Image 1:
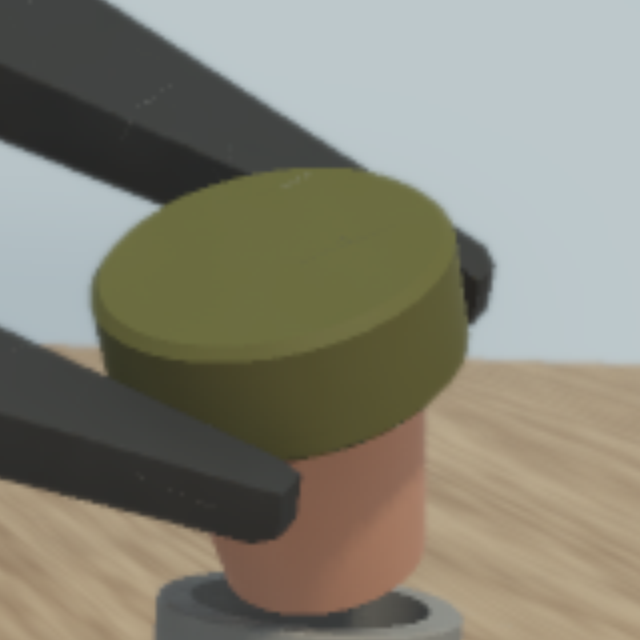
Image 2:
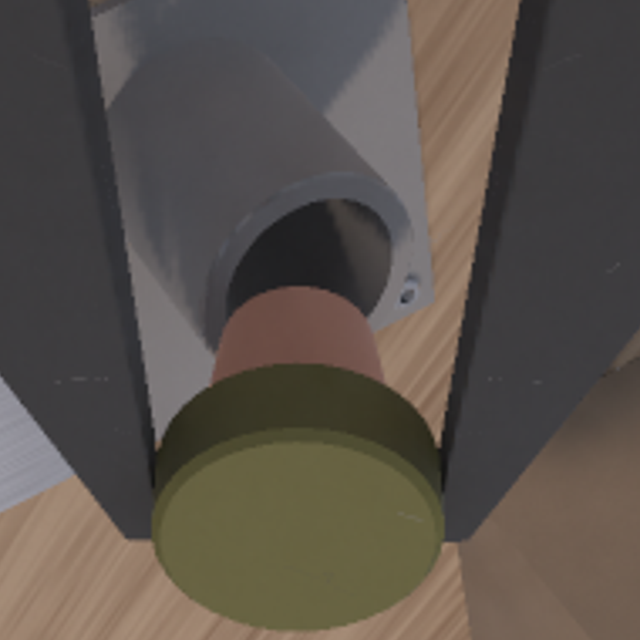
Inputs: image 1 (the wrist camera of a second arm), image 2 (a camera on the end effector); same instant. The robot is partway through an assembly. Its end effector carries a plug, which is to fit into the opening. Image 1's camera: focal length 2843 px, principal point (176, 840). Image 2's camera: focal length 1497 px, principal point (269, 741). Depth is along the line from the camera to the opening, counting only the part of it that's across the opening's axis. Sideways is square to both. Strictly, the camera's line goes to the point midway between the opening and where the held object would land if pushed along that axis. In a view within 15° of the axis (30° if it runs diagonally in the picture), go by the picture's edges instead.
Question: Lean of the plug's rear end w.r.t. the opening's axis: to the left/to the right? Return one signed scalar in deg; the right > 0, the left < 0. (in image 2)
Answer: -23.6
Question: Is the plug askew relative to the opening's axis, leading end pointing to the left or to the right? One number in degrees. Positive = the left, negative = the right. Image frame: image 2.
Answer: -23.6
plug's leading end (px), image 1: (324, 554)
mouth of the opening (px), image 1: (310, 601)
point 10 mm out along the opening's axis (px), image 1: (319, 498)
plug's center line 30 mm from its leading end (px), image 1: (272, 271)
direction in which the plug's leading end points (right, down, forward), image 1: [0.18, 0.75, 0.63]
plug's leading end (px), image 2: (297, 350)
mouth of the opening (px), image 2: (310, 285)
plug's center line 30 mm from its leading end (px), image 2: (297, 532)
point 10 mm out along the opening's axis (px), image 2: (349, 332)
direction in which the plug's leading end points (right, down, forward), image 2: [0.01, -0.82, 0.58]
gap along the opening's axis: 5.8 mm
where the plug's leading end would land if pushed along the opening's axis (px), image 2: (275, 323)
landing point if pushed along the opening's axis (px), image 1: (319, 615)
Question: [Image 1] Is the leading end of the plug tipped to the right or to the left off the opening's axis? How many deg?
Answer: right, 12.8 degrees
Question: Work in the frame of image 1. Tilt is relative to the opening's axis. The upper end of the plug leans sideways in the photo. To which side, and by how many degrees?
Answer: Left, 12.8°
